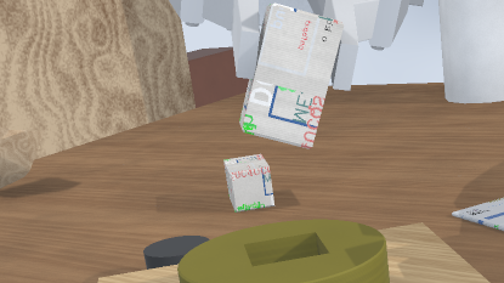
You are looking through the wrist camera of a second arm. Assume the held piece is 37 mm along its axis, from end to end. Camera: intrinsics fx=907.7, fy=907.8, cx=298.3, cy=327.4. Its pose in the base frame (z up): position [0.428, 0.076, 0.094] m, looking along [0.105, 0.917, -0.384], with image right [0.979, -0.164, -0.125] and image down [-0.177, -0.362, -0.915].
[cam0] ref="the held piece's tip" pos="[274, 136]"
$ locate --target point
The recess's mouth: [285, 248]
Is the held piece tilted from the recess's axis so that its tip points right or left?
Left
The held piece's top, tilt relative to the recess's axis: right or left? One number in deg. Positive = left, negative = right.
-22
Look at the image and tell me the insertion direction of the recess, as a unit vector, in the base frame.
[0.00, 0.00, -1.00]
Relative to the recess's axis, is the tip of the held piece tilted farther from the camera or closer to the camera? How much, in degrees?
5 deg closer
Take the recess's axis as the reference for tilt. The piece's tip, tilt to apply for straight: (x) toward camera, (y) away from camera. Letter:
y
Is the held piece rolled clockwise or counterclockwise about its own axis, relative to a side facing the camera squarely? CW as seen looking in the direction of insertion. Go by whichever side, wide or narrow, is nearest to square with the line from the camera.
Counterclockwise
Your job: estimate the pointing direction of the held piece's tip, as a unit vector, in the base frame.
[-0.38, -0.03, -0.92]
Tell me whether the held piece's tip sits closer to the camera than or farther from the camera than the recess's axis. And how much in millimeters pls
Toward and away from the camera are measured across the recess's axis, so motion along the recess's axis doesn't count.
0.4 mm farther
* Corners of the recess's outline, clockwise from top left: [243, 244], [315, 232], [329, 253], [252, 266]
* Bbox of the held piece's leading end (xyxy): [241, 125, 308, 148]
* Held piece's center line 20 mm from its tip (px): [290, 71]
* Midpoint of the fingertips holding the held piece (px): [297, 61]
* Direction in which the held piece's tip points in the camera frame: [-0.25, 0.92, 0.28]
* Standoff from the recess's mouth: 35.9 mm
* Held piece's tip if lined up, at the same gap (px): [269, 137]
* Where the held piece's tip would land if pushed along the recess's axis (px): [289, 247]
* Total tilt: 22 deg
